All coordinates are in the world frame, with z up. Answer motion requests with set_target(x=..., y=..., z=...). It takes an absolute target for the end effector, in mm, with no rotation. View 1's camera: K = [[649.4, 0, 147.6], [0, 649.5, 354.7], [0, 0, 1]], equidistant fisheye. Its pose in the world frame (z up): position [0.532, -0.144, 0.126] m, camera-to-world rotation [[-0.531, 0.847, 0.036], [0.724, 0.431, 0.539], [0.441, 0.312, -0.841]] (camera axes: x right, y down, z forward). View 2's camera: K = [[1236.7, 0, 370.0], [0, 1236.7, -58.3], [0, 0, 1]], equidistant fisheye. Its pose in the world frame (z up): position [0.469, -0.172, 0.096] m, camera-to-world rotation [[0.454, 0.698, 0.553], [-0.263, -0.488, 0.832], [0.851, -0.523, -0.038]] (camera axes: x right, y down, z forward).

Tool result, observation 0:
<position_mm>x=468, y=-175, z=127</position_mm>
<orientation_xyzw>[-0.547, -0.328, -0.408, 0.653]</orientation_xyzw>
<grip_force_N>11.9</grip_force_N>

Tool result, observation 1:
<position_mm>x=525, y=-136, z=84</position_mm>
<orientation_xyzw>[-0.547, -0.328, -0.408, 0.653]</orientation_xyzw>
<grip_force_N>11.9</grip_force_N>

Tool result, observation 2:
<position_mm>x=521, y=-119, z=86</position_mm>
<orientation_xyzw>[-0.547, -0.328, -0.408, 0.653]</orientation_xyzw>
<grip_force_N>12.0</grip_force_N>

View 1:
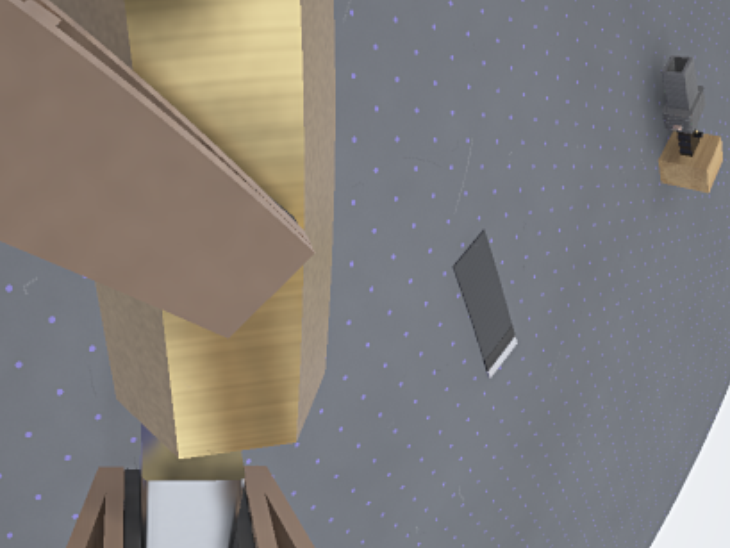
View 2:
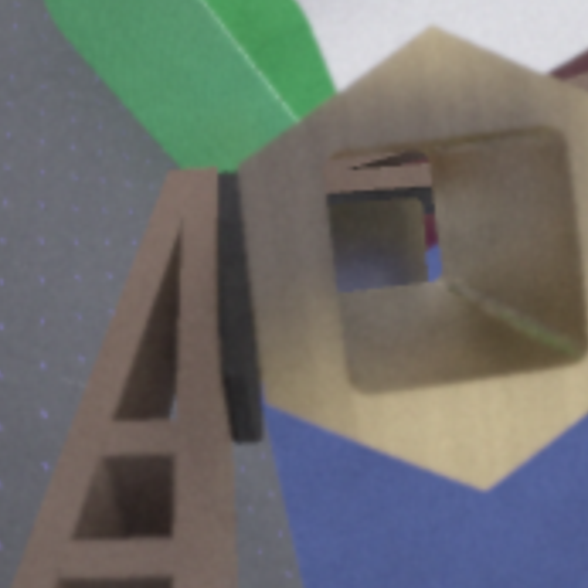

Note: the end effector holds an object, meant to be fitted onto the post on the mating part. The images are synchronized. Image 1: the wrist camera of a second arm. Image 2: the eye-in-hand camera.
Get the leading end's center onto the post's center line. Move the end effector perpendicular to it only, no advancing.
set_target(x=522, y=-121, z=85)
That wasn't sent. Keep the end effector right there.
set_target(x=521, y=-119, z=86)
